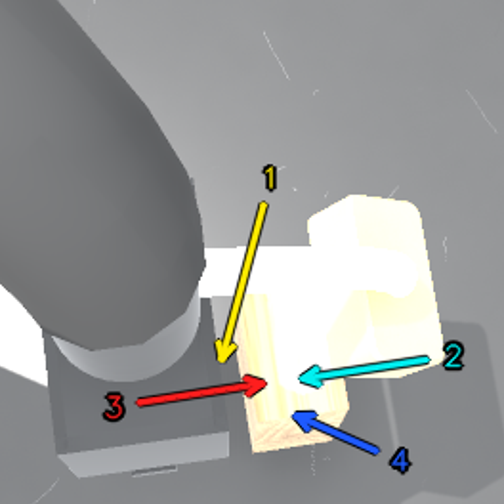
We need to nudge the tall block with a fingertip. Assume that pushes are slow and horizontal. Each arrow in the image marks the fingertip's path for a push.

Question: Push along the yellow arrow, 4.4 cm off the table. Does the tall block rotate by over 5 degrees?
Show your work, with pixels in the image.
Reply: The push goes from (263, 204) to (222, 359).
In the image, it goes mostly down.
The center of mass is at (286, 367). Projected to the push's height, it's at (287, 362).
The push's line passes left of the center of mass.
Pushing down, left of the center of mass, turns it counterclockwise.
Answer: Yes
